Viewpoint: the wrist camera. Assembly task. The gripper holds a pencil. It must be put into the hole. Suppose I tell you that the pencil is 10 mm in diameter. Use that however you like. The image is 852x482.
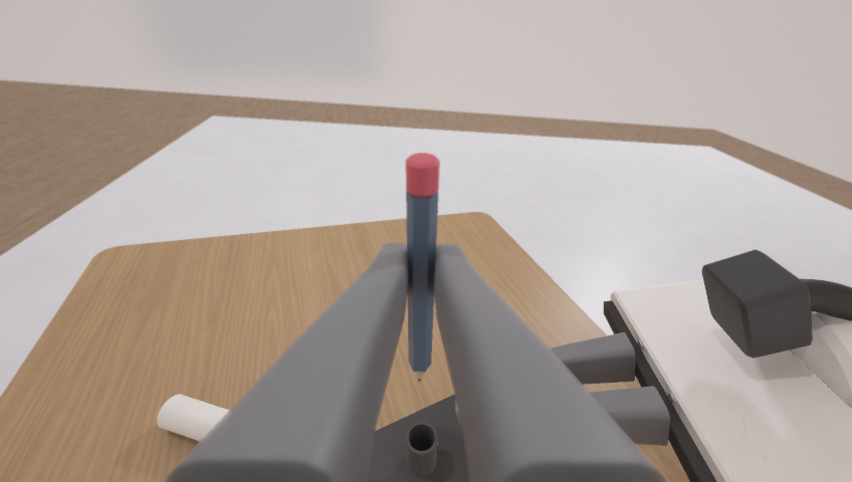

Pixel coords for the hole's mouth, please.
[421, 437]
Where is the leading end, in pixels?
[419, 380]
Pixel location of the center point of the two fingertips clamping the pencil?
[421, 268]
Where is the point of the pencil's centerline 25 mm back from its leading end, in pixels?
[420, 344]
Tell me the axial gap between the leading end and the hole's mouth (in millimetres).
40
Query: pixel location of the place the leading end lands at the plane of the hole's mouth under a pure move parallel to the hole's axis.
[419, 426]
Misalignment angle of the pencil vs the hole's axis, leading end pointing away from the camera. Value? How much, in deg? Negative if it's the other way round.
0
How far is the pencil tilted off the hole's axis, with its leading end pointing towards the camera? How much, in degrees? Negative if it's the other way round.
0
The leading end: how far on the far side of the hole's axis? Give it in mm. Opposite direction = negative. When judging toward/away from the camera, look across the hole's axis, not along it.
5
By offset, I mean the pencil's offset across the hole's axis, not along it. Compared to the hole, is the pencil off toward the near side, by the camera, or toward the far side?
Toward the far side, 5 mm.
